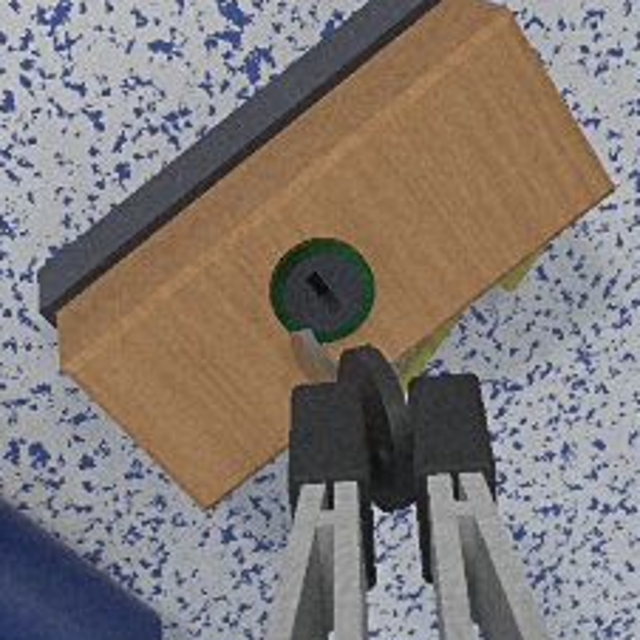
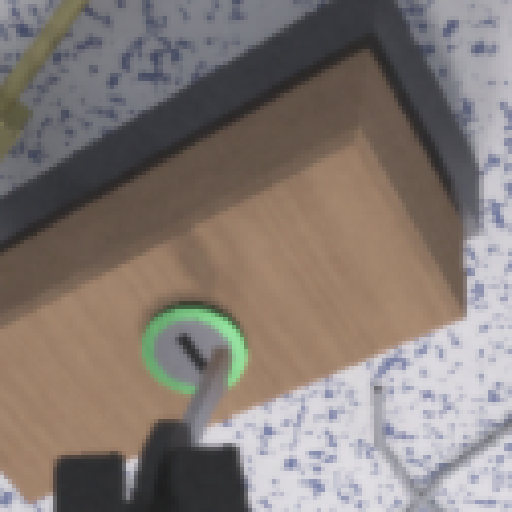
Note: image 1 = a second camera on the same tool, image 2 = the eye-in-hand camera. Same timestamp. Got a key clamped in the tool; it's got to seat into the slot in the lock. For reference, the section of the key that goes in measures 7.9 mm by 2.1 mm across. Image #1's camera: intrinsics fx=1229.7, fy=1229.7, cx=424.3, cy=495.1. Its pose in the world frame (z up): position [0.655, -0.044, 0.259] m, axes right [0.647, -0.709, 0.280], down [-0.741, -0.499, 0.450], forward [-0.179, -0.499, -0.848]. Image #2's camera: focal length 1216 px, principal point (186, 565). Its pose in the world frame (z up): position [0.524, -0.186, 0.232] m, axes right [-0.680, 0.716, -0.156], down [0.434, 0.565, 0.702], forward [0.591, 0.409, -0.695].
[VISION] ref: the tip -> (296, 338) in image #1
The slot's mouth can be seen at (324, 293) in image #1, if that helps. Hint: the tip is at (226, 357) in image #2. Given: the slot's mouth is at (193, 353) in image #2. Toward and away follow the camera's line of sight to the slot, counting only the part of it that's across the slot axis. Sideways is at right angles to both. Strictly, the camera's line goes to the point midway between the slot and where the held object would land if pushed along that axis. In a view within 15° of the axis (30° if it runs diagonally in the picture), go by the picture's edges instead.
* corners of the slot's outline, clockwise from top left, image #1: (304, 279), (315, 271), (343, 306), (332, 315)
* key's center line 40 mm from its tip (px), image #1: (381, 435)
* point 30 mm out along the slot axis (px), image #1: (365, 354)
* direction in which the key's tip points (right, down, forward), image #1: [-0.39, -0.45, 0.81]
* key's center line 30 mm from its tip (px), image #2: (177, 468)
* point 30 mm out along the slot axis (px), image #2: (164, 464)
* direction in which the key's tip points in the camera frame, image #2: [0.27, -0.67, 0.69]
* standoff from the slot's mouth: 7.1 mm
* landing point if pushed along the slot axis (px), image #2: (231, 333)
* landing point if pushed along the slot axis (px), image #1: (288, 324)
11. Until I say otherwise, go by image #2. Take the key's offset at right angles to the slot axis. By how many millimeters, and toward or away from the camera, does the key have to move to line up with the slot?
6.0 mm away from the camera.
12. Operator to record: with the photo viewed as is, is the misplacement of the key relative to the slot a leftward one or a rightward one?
Rightward
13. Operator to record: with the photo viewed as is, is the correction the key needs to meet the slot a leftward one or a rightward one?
Leftward
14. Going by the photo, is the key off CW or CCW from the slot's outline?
It's off 31° CW.
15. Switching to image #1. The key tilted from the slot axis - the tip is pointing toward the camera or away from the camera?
toward
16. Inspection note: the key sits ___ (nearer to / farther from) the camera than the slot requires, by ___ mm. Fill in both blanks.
Farther from, 1.4 mm
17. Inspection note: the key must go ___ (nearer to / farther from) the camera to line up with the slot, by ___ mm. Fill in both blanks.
Nearer to, 1.4 mm
